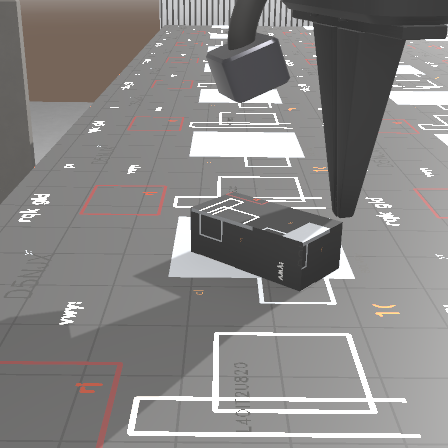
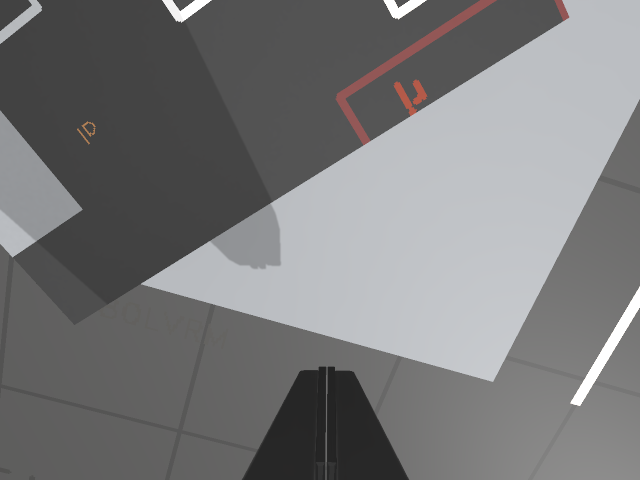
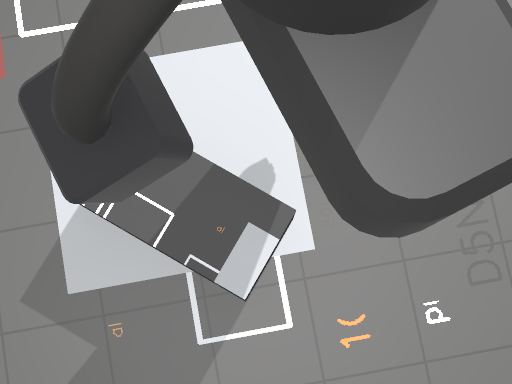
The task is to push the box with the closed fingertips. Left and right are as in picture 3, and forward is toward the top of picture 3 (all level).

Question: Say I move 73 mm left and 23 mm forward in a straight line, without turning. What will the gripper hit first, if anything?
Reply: Nothing
